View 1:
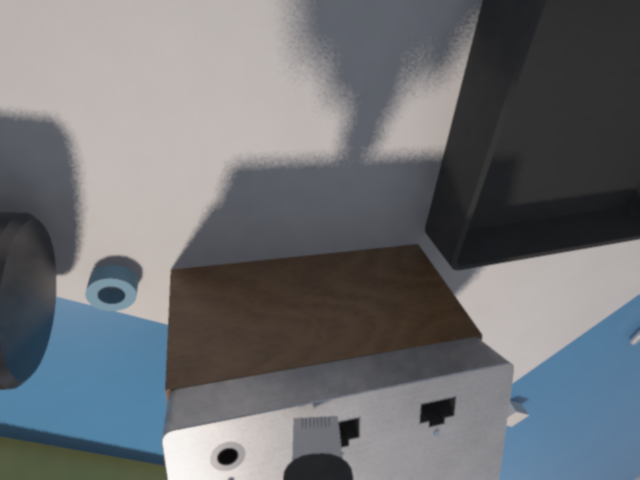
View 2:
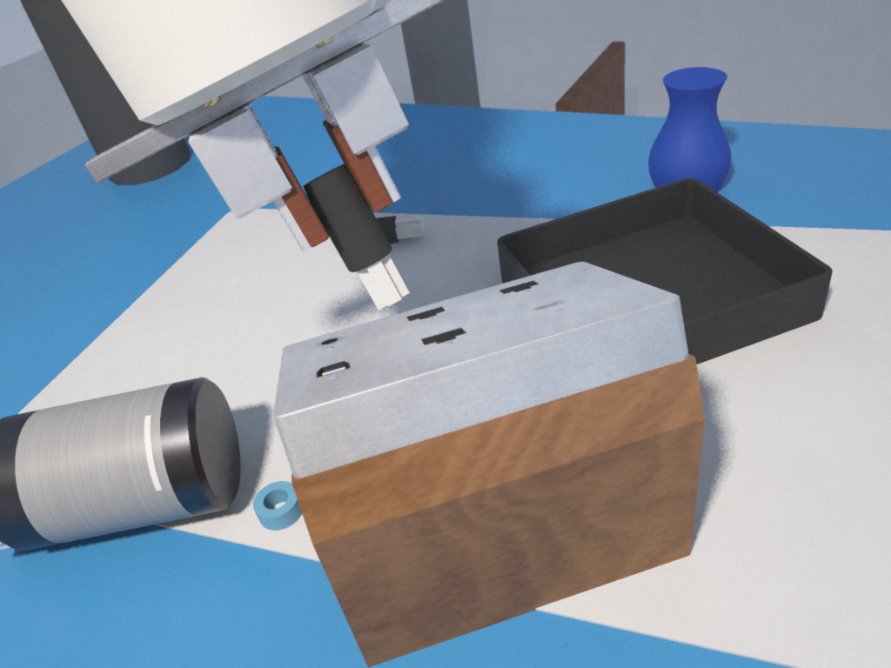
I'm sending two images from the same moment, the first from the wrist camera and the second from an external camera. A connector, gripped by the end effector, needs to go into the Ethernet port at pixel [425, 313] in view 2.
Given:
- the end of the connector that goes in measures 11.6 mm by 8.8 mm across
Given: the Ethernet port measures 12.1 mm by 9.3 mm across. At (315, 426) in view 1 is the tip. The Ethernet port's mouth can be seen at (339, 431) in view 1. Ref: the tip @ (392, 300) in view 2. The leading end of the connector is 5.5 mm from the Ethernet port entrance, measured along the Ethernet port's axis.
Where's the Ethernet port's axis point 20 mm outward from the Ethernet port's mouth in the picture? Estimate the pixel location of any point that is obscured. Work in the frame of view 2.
(410, 254)

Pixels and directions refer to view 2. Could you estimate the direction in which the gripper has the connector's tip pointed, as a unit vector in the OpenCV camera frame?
[0.45, 0.84, 0.31]

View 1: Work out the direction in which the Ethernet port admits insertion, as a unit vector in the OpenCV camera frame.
[-0.26, -0.26, 0.93]

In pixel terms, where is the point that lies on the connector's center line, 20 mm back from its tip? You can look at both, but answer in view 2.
(363, 247)

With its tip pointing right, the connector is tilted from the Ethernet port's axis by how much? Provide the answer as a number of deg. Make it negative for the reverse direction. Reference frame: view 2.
+13

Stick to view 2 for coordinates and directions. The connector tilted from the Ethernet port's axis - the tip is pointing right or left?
Right

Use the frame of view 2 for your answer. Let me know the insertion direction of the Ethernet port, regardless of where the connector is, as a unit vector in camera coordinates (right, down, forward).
[0.24, 0.93, 0.27]

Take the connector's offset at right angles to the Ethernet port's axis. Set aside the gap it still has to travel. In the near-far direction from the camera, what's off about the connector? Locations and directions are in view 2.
It's too far from the camera.

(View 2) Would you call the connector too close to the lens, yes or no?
No

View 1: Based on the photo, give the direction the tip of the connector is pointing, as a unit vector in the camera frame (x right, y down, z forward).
[-0.03, -0.30, 0.95]

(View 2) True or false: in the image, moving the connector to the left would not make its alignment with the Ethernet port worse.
False

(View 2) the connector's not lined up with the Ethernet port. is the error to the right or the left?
to the left

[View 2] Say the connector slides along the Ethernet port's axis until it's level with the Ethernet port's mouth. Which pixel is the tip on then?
(397, 315)

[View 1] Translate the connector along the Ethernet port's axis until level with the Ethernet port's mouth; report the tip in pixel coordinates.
(310, 412)

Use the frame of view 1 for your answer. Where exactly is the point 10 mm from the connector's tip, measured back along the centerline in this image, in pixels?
(317, 457)

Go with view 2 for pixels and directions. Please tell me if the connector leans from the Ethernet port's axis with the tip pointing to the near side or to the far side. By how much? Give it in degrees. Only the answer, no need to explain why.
Far side, 3 degrees

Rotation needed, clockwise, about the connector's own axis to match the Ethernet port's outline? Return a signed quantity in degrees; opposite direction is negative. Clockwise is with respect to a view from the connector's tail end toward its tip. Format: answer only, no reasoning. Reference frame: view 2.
+1

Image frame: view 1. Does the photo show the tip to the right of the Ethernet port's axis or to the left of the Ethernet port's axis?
Left

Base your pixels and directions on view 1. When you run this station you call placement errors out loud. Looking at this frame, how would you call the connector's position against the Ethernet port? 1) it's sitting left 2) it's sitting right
1
